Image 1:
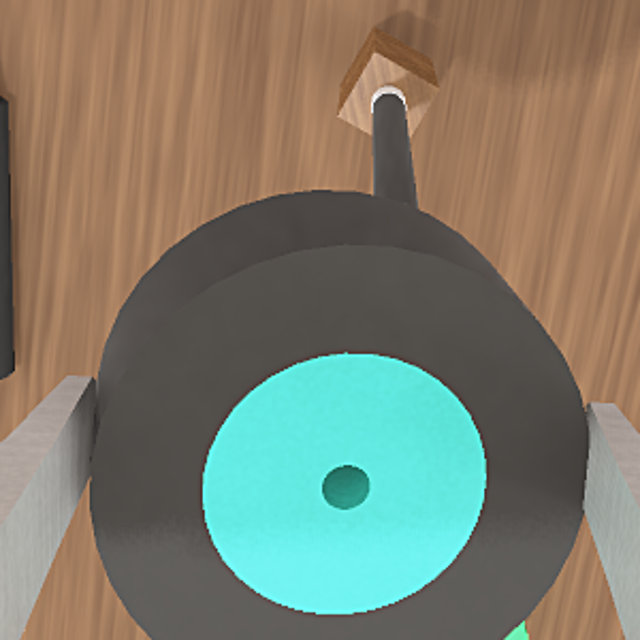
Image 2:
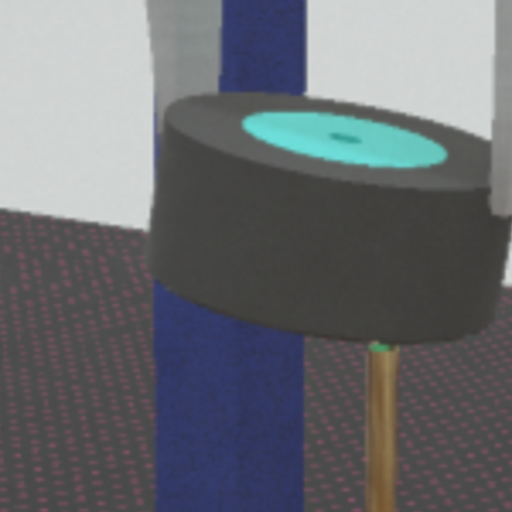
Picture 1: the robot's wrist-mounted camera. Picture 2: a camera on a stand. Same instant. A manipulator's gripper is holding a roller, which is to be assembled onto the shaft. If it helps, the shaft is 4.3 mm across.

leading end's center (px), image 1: (318, 401)
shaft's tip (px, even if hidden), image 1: (409, 389)
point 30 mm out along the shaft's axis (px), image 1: (418, 511)
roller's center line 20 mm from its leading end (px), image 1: (343, 480)
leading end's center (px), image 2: (321, 288)
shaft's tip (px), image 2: (383, 343)
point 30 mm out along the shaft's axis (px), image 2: (386, 126)
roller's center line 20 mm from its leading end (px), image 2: (343, 149)
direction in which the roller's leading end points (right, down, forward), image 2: [-0.17, 0.95, 0.28]
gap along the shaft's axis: 6.4 mm
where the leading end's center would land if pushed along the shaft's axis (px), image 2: (321, 332)
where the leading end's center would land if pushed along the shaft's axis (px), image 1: (320, 379)
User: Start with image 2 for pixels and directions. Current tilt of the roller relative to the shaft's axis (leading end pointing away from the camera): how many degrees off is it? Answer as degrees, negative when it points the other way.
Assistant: 4
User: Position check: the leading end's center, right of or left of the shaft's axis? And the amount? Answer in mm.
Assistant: left, 8.6 mm
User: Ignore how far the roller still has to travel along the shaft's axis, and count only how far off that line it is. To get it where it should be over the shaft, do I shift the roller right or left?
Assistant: right
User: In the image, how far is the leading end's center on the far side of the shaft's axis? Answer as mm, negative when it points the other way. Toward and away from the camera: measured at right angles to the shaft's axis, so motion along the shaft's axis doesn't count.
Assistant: 6.0
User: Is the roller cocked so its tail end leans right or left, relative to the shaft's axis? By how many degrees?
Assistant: right, 8°
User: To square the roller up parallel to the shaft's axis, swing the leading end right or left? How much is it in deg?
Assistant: right, 8°
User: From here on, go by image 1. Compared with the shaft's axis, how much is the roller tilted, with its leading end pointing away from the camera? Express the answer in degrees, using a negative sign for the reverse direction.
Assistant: 0
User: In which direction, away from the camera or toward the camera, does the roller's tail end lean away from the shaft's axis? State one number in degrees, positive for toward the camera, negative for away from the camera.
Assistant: 0
